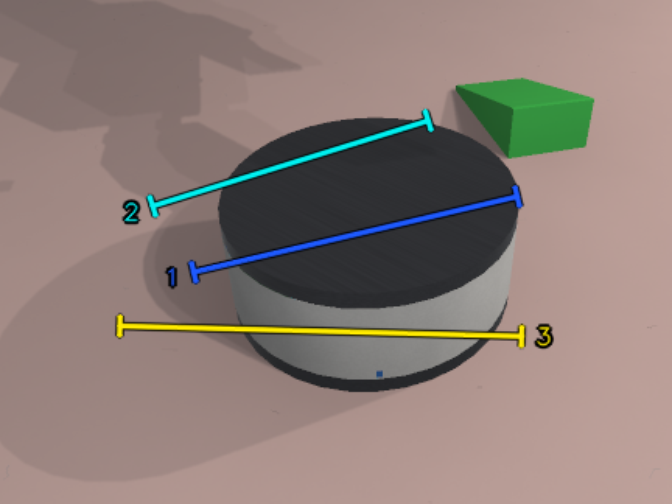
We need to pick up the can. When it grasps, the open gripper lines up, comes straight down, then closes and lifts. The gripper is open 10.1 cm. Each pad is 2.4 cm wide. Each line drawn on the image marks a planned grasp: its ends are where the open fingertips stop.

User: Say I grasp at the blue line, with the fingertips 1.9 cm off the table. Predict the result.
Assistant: It's held firmly, and lifts cleanly.
